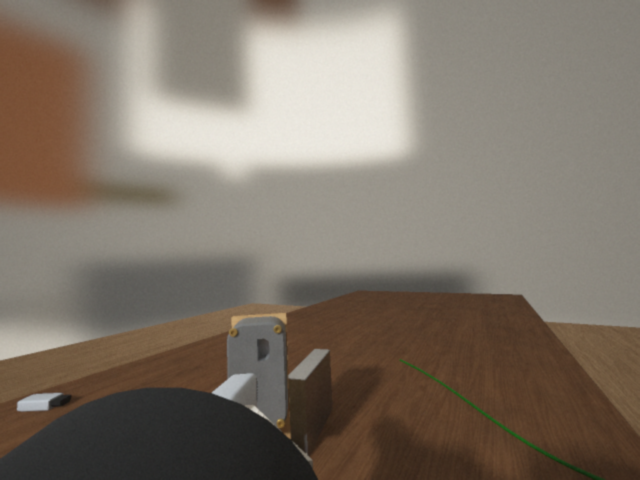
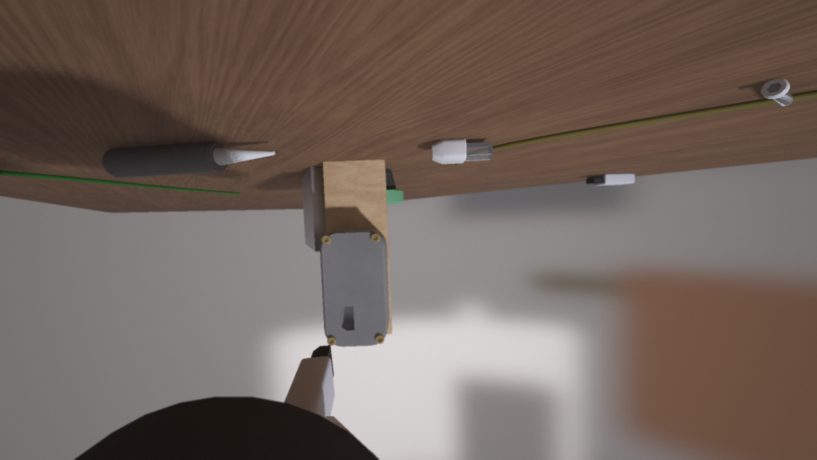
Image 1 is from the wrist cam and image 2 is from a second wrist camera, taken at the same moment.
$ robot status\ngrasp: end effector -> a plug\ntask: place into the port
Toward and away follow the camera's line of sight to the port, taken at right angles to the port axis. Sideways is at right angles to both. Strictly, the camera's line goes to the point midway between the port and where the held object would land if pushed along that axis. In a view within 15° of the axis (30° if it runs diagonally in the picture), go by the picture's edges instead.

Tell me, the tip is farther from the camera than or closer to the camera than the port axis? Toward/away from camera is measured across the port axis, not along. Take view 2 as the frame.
closer

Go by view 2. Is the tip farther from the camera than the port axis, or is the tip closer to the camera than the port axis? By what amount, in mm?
closer, 1.5 mm

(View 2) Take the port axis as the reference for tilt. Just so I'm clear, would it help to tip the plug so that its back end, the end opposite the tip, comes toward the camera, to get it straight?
Yes

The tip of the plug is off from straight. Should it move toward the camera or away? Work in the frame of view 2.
away

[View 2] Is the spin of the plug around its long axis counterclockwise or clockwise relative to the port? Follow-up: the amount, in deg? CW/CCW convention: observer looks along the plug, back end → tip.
counterclockwise, 0.9°

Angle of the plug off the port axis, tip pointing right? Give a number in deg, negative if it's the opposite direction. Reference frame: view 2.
-9.1

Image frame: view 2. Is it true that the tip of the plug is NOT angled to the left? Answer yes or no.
no

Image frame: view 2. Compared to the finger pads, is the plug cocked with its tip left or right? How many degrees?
left, 1.2°
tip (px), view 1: (249, 390)
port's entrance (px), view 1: (263, 349)
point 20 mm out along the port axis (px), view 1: (260, 359)
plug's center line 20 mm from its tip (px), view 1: (239, 402)
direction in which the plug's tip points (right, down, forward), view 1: [-0.02, 0.24, 0.97]
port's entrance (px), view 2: (347, 318)
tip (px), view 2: (323, 360)
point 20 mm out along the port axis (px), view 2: (340, 329)
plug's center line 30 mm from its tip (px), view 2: (309, 408)
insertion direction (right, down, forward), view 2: [0.00, -0.05, 1.00]
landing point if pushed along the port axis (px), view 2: (349, 317)
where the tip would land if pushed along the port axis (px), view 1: (261, 351)

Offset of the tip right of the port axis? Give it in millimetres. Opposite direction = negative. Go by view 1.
-0.8
